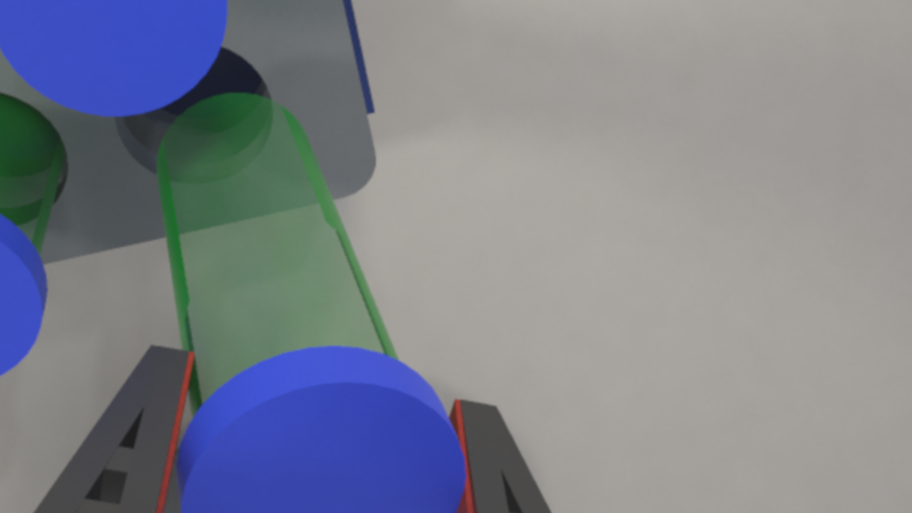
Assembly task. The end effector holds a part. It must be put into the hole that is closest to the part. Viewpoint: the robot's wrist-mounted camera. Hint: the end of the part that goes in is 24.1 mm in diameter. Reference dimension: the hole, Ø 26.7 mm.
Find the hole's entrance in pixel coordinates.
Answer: (194, 115)
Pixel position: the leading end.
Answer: (234, 161)
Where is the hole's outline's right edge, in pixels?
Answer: (272, 116)
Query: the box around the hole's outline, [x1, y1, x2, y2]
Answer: [114, 41, 272, 183]
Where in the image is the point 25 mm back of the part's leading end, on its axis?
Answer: (255, 241)
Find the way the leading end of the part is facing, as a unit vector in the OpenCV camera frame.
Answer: [-0.19, -0.48, 0.86]
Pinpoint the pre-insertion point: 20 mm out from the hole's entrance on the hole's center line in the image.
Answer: (191, 171)
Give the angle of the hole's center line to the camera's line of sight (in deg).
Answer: 26
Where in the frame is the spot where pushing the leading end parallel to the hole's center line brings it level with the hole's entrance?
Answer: (233, 111)
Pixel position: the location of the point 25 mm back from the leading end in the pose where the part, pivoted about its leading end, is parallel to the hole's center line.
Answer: (235, 247)
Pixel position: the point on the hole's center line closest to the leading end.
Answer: (191, 166)
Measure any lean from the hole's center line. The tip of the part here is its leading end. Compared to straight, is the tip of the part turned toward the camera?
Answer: No
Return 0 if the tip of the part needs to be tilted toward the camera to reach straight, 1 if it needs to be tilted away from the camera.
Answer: 0
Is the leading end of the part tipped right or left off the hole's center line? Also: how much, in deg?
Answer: 6 degrees left
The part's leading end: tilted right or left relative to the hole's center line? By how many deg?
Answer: 6 degrees left
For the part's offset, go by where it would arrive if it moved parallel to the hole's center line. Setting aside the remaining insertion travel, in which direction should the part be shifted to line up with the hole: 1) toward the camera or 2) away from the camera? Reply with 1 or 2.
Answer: 2
